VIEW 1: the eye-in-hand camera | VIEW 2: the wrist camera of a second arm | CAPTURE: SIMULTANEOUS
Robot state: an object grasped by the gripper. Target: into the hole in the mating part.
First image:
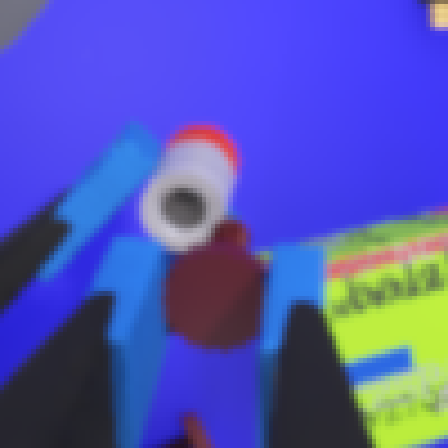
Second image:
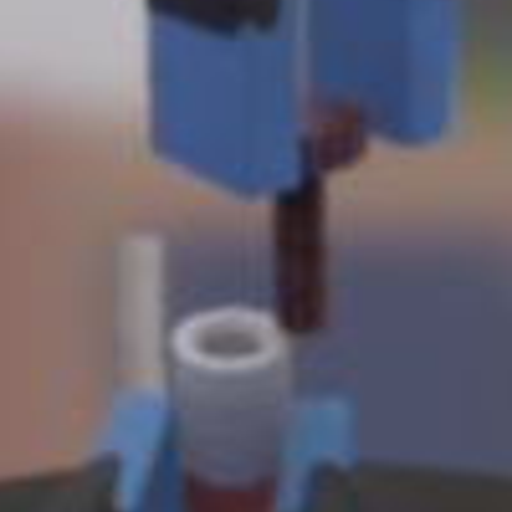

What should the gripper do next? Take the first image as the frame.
Tilt the object's back end 2° away from the camera, pivoting on its leading end. Shift the object 8 mm left and 1 mm towards the camera. Then slide it straight in.

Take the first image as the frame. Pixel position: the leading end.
[231, 235]

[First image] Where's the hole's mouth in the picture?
[182, 212]

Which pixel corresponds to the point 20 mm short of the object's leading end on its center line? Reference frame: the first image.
[218, 290]

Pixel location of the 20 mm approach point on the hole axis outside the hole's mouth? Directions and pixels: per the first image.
[162, 269]

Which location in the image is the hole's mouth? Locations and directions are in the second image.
[231, 338]

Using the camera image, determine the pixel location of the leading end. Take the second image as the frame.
[300, 325]

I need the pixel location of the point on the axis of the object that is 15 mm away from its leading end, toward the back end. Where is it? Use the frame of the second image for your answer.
[298, 198]

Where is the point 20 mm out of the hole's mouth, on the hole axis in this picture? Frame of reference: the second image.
[226, 167]

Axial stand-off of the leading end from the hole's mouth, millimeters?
0 mm

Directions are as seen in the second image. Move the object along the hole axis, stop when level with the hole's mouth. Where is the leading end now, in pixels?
[300, 328]

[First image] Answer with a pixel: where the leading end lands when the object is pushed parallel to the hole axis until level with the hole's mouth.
[231, 234]

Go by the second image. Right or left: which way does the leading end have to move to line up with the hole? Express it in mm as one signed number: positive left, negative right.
+8
